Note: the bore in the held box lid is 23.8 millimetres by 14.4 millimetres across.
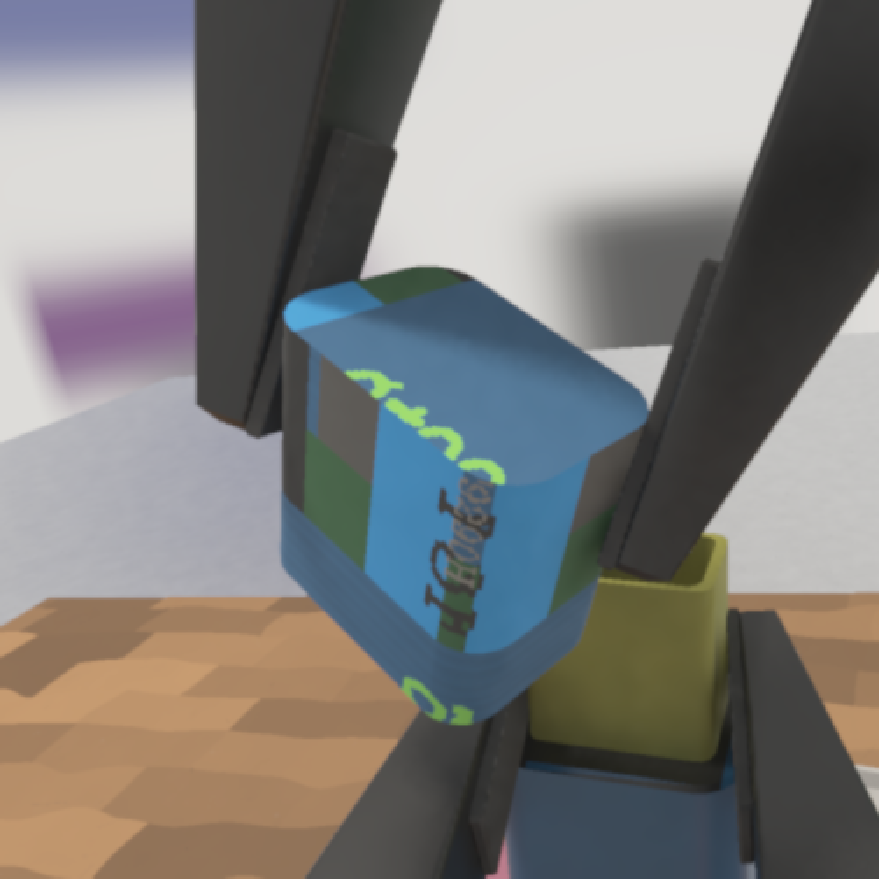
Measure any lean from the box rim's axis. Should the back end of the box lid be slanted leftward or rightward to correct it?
It should be slanted leftward.
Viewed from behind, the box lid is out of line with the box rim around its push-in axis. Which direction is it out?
Clockwise
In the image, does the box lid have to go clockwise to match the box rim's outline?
No.
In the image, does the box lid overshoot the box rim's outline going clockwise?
Yes.
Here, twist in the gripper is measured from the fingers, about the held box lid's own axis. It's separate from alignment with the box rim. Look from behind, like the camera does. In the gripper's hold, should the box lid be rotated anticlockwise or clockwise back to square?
It should be rotated anticlockwise by 23.2 degrees.
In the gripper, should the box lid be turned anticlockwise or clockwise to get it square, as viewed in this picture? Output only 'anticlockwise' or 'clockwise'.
anticlockwise
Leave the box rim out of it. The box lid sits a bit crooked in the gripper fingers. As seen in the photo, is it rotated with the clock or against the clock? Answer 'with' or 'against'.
with
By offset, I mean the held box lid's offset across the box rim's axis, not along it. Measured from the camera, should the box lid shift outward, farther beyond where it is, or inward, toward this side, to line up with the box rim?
Outward
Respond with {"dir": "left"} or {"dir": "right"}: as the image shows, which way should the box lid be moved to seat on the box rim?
{"dir": "right"}
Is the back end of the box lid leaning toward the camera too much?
Yes
